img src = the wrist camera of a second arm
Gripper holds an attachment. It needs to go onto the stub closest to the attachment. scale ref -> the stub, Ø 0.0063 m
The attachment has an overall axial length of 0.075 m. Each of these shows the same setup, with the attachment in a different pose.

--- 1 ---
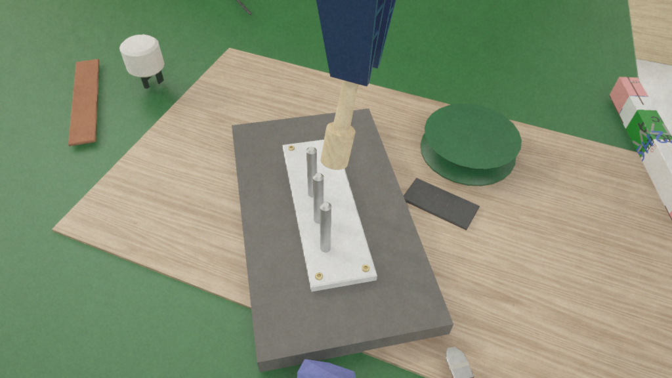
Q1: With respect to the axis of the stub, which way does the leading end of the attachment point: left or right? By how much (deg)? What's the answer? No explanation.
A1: left, 9°
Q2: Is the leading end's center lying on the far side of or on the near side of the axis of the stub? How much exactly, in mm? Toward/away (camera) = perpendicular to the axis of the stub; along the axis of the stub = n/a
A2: far side, 3 mm
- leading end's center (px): (334, 162)

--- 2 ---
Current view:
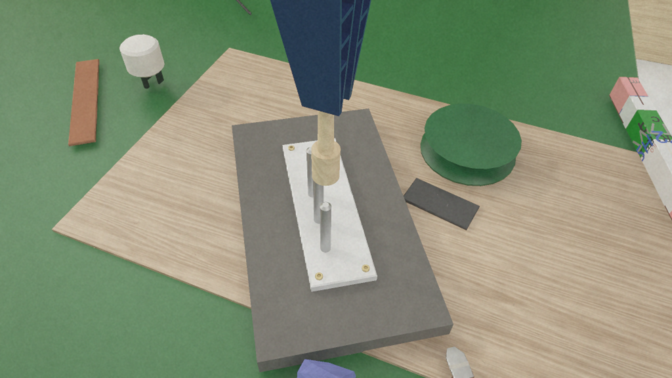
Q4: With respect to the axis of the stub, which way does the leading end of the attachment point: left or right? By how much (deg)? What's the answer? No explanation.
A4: 0°
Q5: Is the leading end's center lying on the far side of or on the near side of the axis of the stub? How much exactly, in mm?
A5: 0 mm
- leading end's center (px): (325, 176)

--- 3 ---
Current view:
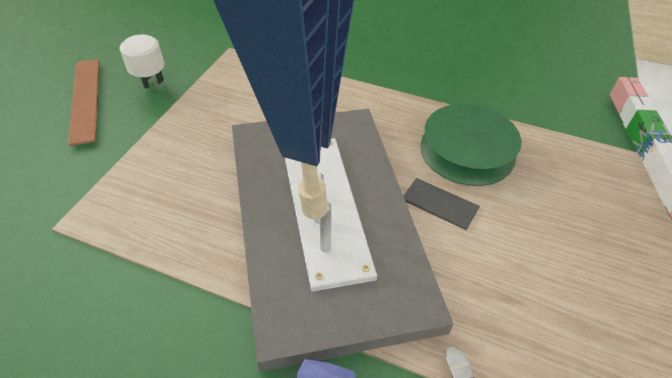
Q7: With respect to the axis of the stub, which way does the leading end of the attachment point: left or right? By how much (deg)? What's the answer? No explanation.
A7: right, 4°
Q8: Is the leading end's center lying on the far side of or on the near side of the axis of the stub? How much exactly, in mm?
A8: near side, 3 mm
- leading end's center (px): (314, 208)

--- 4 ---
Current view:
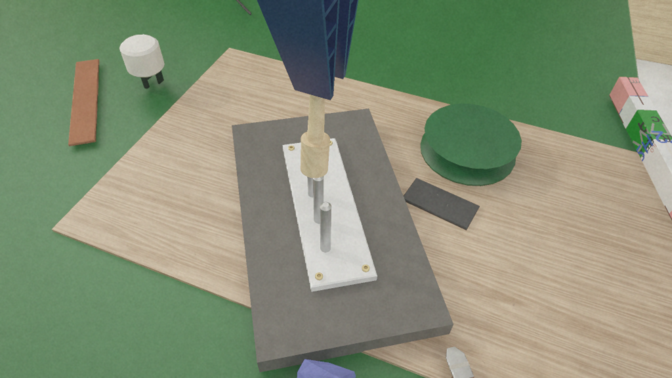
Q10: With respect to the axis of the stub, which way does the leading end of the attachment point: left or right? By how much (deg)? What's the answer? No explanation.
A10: left, 3°
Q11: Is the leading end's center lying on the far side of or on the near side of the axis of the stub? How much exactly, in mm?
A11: far side, 2 mm
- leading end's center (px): (314, 169)

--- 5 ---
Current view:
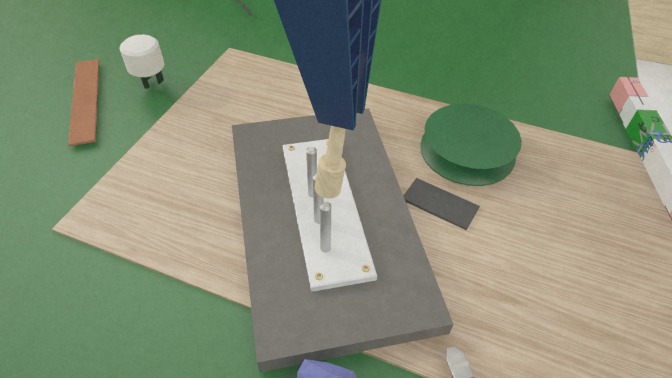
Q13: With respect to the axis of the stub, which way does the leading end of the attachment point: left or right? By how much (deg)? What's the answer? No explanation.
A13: left, 7°
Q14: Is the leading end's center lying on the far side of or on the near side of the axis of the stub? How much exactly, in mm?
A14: far side, 2 mm
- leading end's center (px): (327, 189)
